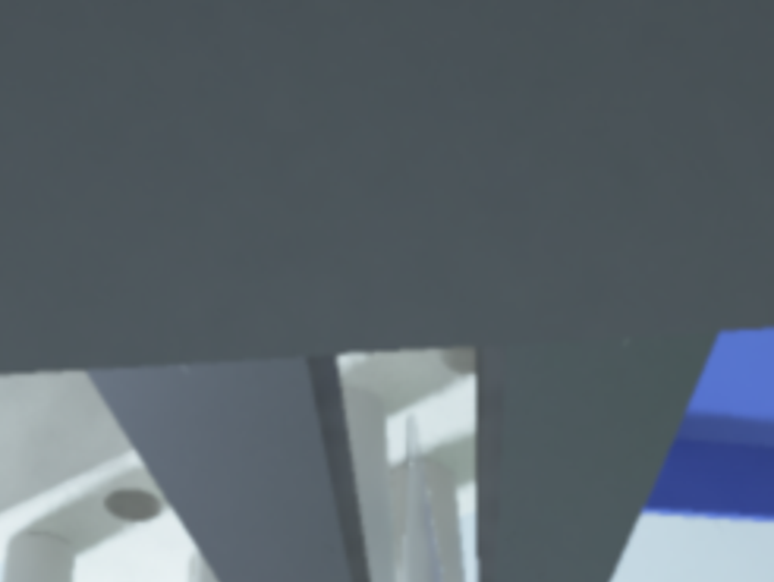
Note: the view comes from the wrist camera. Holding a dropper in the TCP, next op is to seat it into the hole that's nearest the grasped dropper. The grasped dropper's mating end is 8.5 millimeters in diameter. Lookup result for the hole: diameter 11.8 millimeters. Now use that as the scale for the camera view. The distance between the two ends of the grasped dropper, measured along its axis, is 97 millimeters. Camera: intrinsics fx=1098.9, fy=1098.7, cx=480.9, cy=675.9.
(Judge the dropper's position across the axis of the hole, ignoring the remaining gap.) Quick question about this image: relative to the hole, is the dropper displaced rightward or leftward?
It's displaced leftward.

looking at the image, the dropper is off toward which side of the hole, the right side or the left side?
the left side

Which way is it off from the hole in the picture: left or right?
Left
